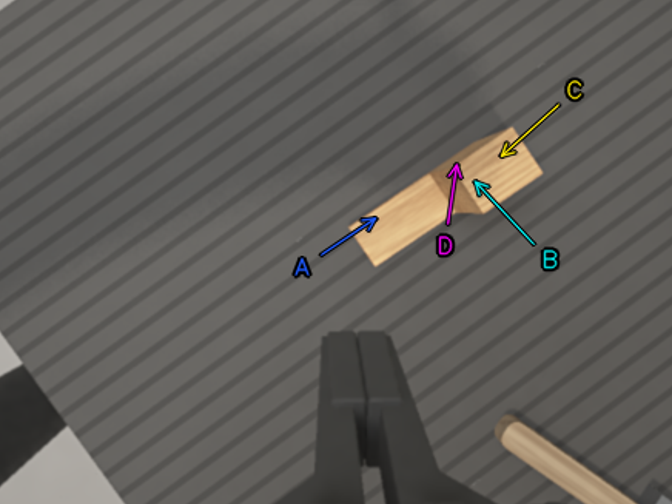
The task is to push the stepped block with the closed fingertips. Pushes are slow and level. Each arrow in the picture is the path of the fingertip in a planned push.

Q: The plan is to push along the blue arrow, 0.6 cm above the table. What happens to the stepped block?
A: It slides along with almost no turn.
